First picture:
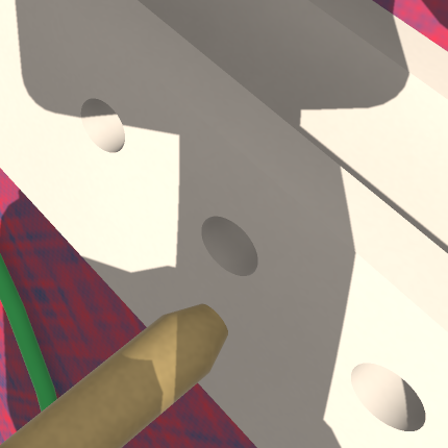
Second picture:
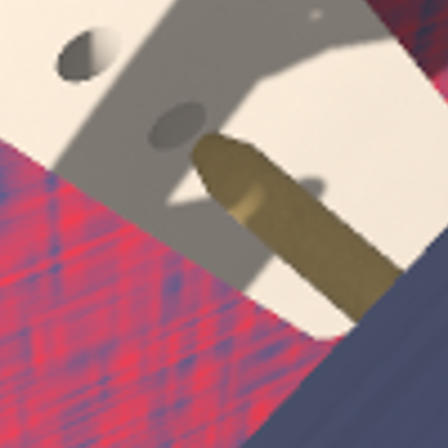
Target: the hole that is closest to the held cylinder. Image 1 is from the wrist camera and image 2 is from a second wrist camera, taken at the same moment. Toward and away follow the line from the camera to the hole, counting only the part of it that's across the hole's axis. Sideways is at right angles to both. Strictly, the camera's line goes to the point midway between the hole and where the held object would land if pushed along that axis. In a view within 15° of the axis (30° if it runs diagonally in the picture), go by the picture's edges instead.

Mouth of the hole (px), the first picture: x=228, y=246
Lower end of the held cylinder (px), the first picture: x=213, y=320
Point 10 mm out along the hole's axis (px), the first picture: x=165, y=296
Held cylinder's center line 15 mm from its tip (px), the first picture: x=97, y=415
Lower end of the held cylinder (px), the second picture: x=205, y=147
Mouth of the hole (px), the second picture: x=178, y=126
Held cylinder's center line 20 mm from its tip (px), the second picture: x=347, y=270
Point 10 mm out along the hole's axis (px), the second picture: x=226, y=195
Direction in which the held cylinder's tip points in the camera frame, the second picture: [-0.73, -0.54, 0.40]
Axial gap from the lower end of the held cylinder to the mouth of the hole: 7 mm
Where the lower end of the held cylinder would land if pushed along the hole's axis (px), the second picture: x=172, y=100
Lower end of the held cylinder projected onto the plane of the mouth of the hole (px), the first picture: x=254, y=285

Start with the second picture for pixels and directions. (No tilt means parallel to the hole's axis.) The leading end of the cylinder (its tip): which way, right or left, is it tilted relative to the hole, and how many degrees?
Left, 12°

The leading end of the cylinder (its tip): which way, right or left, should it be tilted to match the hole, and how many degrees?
Right, 12°

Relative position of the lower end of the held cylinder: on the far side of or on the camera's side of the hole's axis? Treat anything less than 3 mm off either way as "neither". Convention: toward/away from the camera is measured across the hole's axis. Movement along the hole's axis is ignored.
Camera's side

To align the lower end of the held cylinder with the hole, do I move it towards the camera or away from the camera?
Away

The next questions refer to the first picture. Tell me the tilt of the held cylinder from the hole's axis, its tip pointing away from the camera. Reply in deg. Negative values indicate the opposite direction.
-12

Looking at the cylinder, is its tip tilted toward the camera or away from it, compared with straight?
toward
